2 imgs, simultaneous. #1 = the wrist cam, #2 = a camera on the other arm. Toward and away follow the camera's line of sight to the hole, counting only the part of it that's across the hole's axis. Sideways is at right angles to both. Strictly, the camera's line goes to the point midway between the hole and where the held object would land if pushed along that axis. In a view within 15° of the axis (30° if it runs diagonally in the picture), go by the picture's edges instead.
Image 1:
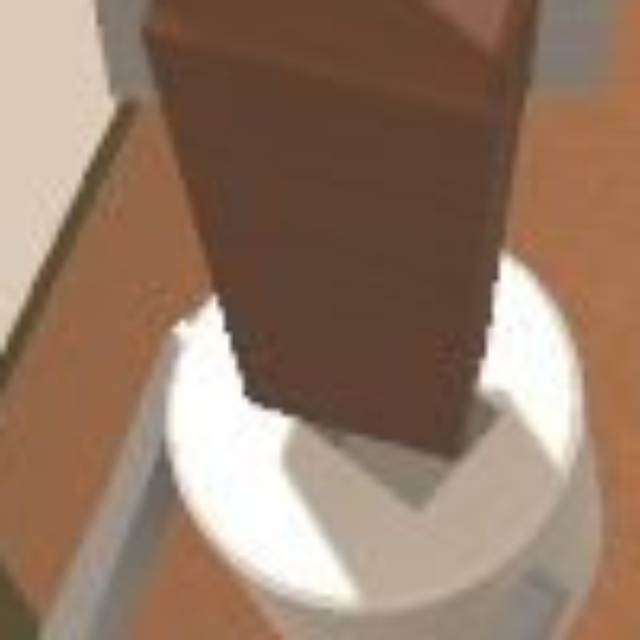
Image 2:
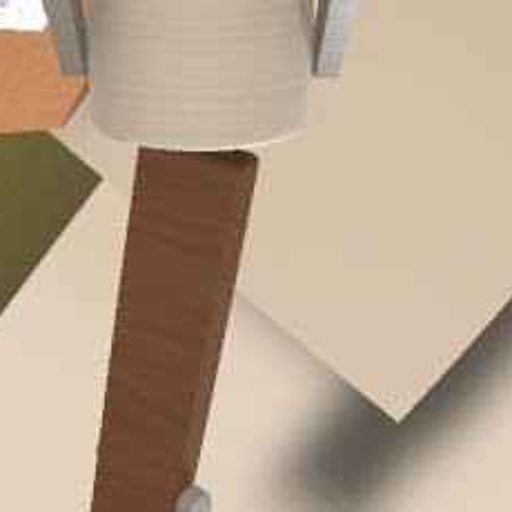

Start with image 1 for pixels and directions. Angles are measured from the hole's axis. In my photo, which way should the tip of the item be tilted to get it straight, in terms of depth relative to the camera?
Toward the camera
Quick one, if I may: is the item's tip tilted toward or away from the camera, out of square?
Away
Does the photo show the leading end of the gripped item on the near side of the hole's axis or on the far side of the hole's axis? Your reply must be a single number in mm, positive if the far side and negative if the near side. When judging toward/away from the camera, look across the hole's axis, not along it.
0
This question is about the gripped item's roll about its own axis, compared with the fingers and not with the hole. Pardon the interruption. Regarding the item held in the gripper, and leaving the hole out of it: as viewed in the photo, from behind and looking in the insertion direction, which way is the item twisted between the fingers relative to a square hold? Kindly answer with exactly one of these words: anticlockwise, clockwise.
clockwise
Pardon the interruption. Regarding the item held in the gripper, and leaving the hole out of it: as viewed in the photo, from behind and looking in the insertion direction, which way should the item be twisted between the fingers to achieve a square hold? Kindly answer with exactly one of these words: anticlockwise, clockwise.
anticlockwise
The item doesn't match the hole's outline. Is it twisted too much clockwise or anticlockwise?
anticlockwise
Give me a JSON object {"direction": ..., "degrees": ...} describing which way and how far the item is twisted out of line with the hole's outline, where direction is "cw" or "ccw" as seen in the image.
{"direction": "ccw", "degrees": 24}
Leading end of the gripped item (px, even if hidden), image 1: [367, 378]
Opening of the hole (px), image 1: [375, 396]
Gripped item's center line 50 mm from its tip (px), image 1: [360, 243]
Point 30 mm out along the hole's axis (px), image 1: [334, 296]
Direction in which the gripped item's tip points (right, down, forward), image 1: [0.01, 0.22, 0.97]
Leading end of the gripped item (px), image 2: [201, 145]
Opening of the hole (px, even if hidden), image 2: [201, 117]
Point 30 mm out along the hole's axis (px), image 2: [201, 250]
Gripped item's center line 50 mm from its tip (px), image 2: [166, 349]
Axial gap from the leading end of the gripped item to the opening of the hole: 6 mm
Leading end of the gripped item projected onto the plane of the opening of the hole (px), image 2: [201, 117]
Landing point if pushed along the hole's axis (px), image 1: [375, 396]
